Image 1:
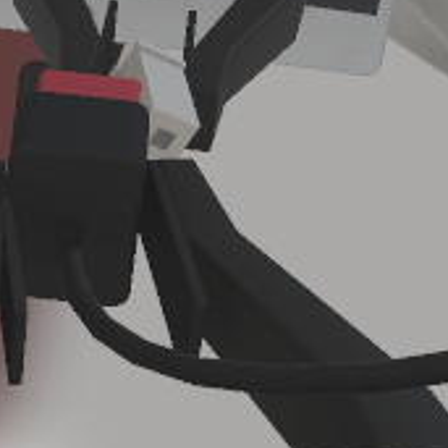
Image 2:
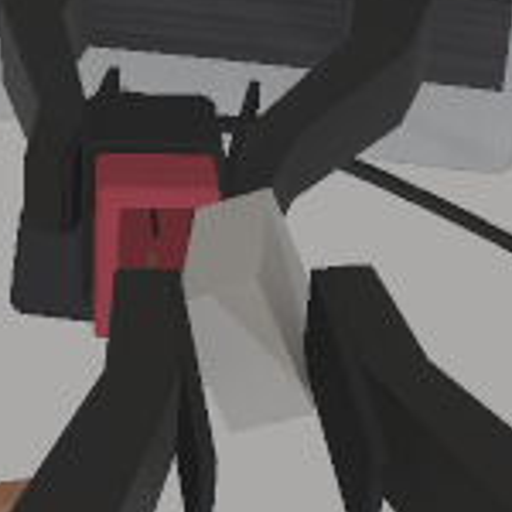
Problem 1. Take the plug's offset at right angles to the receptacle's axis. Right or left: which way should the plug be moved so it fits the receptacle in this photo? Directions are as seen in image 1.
left
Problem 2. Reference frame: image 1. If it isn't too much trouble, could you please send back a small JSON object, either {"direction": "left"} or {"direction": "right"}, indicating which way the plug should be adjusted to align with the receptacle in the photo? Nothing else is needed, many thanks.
{"direction": "left"}
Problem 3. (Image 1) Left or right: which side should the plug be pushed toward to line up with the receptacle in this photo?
left
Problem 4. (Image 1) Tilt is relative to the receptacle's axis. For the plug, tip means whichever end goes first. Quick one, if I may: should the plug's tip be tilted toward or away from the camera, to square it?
Toward
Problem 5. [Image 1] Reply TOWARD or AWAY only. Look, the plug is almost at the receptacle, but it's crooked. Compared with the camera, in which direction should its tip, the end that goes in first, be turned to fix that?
TOWARD
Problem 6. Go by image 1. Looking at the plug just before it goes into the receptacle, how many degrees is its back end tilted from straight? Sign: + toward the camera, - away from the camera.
+3°
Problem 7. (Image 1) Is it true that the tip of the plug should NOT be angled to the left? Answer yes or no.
no
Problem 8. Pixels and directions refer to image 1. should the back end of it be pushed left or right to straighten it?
right
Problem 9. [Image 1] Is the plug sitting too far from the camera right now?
Yes
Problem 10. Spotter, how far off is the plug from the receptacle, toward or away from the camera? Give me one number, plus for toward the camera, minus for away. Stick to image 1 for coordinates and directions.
-9 mm
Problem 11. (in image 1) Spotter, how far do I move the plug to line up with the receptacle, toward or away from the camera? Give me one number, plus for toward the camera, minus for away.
+9 mm
